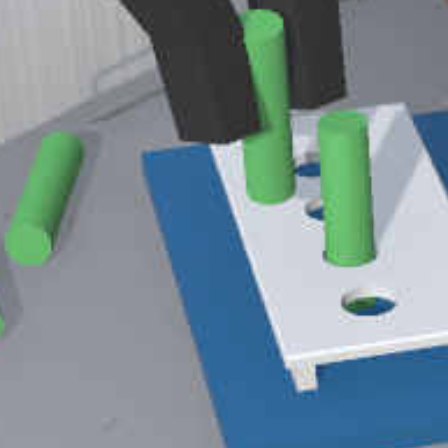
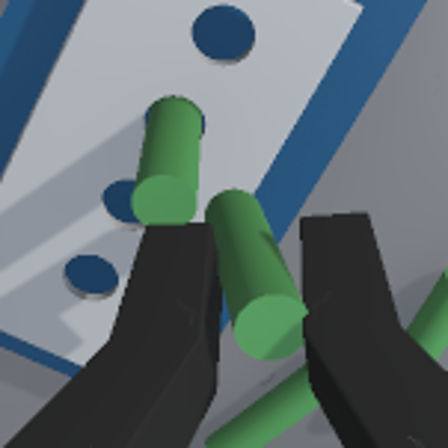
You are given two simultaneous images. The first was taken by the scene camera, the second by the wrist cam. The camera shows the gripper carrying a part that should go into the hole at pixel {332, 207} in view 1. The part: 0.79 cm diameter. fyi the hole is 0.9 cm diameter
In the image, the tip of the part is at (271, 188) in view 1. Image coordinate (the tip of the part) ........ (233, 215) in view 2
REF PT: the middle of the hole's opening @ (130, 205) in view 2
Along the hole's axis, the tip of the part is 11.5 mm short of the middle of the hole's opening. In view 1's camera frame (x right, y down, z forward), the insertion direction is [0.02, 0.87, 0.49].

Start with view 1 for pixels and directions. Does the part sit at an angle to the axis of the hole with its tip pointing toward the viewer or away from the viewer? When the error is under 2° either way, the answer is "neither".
away
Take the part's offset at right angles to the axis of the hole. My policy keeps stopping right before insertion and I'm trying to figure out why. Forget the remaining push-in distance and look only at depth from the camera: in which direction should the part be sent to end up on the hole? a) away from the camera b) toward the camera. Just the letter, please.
a
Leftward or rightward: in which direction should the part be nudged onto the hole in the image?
Rightward
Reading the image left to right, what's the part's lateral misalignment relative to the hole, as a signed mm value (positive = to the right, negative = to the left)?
-9.5 mm
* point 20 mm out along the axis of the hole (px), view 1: (325, 99)
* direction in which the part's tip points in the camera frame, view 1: [0.01, 0.77, 0.64]
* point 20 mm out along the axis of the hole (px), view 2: (116, 278)
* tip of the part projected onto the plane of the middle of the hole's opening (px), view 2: (232, 177)
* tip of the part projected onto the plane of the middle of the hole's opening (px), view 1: (276, 251)
